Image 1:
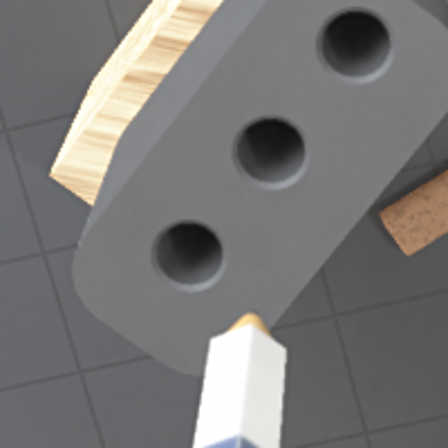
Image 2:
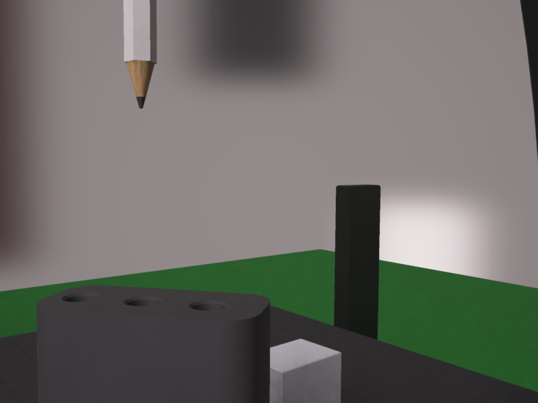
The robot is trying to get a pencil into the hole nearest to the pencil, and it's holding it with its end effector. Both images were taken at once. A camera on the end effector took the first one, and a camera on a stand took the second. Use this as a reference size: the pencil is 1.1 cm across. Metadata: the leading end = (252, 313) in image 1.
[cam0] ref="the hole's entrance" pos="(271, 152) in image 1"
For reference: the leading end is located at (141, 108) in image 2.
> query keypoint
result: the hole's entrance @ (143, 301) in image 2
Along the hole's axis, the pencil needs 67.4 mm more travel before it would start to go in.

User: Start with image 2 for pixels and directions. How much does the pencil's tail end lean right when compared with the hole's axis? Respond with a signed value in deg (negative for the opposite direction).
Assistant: 0

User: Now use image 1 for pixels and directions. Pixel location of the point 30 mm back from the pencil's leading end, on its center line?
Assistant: (240, 417)

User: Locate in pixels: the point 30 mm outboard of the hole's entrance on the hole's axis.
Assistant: (263, 215)

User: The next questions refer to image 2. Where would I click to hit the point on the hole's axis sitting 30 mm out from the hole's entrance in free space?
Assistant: (142, 216)

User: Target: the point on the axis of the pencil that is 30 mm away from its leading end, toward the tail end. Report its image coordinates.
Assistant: (140, 19)

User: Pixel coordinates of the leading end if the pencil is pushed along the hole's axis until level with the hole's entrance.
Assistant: (143, 301)

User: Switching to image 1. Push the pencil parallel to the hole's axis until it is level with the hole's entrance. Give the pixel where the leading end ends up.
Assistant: (271, 152)
